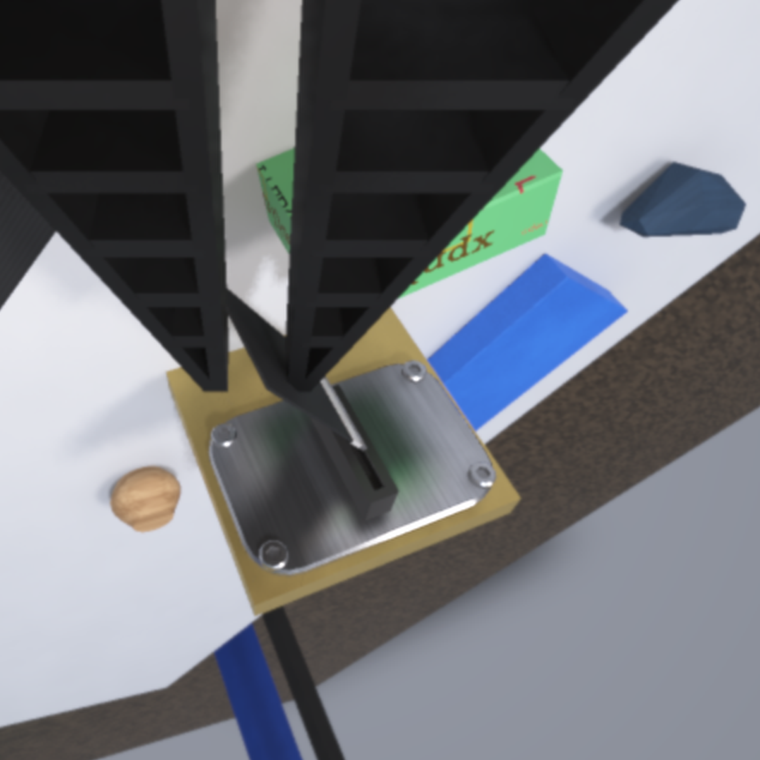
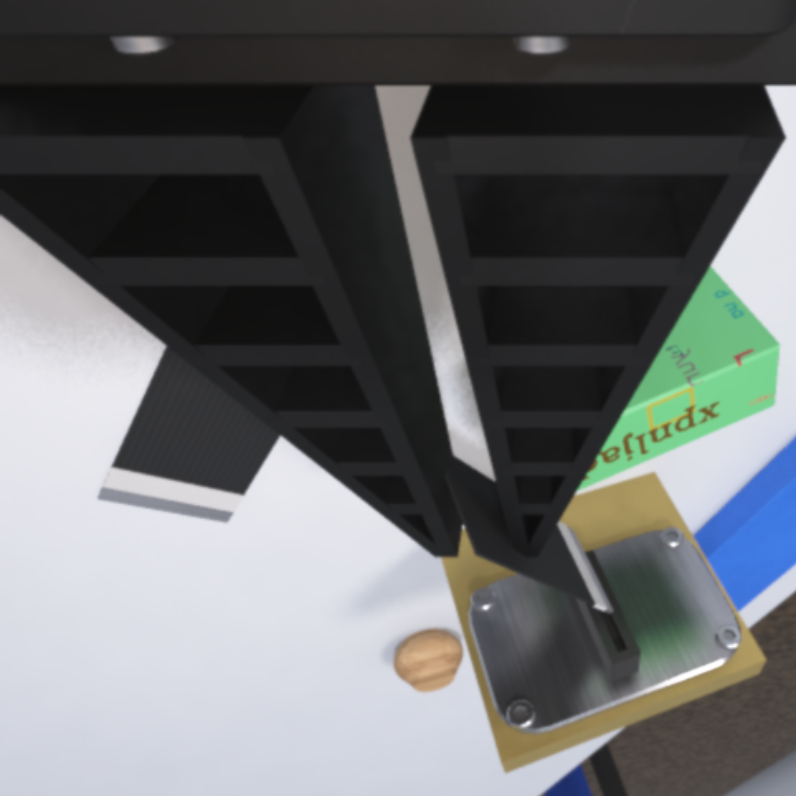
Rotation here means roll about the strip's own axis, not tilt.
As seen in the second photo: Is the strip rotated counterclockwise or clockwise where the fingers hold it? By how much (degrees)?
27° counterclockwise

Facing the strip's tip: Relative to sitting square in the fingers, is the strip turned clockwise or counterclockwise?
Clockwise

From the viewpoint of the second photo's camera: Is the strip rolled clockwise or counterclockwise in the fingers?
Counterclockwise

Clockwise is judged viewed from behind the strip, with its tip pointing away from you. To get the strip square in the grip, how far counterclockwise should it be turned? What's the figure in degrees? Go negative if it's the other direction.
-27
